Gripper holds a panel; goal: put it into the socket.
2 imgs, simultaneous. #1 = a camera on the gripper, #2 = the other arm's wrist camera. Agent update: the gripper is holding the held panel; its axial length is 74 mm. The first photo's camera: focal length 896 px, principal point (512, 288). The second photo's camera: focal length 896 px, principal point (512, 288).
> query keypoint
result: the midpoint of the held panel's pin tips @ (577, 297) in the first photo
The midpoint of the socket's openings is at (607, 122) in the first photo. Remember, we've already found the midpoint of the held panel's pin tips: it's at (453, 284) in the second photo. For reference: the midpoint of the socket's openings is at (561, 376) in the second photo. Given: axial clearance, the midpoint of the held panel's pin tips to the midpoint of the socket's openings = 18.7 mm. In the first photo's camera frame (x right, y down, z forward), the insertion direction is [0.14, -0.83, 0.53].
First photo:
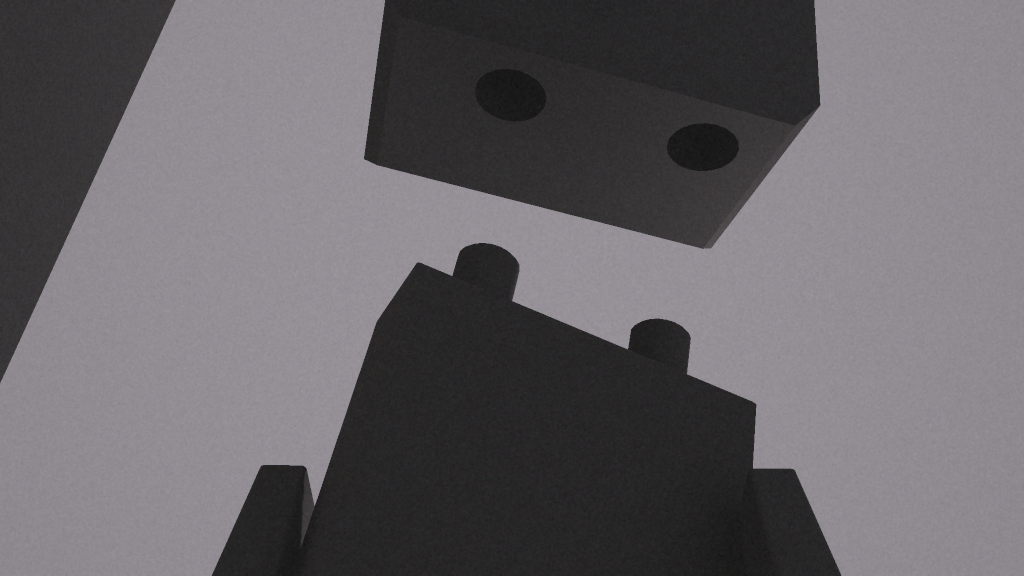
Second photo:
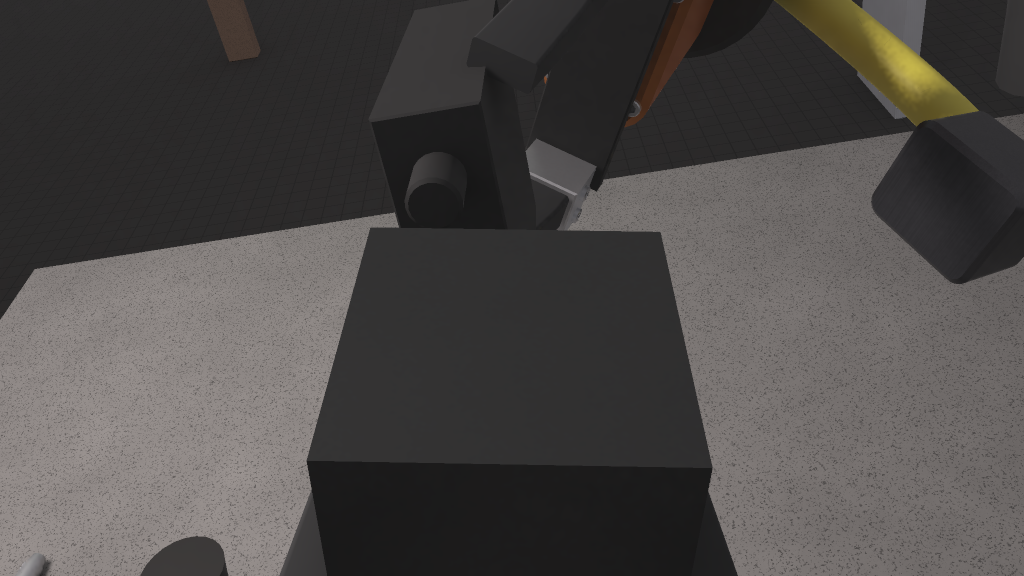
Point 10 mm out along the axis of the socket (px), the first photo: (601, 177)
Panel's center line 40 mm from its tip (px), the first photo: (524, 569)
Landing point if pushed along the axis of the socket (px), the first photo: (589, 196)
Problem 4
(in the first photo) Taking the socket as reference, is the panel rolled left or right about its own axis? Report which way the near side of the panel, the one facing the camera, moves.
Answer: Right
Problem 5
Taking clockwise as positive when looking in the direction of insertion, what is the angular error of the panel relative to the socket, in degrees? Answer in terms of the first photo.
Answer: 11°
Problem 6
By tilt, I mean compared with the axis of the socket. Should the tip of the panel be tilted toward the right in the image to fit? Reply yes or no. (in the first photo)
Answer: no
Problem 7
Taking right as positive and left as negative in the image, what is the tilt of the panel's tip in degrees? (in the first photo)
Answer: 3°
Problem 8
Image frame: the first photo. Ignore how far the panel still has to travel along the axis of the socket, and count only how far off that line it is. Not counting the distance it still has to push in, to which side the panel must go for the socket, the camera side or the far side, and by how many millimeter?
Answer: To the camera side, 16.8 mm.
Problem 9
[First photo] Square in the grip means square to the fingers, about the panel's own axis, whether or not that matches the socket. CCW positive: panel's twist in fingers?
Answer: -25°
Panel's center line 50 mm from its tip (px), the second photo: (472, 155)
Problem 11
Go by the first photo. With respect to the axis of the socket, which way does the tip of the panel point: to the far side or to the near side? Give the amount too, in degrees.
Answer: Far side, 1°
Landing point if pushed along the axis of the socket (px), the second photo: (444, 361)
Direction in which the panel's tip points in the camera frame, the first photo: [0.20, -0.82, 0.54]
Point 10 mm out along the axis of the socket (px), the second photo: (559, 332)
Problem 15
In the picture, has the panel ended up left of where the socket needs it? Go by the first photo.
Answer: Yes
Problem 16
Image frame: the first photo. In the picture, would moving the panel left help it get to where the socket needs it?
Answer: No
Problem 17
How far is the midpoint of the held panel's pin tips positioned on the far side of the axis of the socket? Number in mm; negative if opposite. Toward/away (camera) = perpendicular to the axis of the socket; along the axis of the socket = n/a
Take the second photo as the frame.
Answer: -2.1
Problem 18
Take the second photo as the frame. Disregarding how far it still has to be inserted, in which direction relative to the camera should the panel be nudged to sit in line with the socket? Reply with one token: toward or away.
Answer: away
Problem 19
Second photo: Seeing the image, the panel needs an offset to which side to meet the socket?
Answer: The right
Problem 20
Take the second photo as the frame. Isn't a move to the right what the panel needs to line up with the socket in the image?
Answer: Yes
